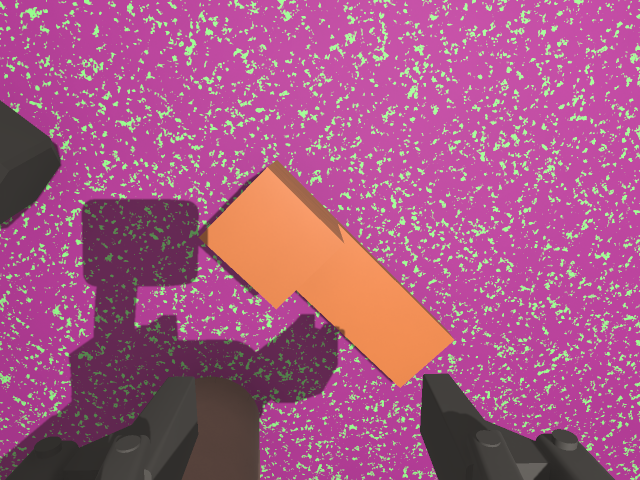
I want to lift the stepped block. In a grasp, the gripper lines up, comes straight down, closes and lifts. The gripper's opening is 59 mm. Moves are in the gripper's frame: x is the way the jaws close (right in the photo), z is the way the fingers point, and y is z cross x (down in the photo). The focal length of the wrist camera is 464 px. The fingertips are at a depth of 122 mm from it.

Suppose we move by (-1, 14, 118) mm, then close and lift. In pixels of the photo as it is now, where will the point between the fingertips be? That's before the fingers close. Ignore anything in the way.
(307, 300)

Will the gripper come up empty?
Yes.
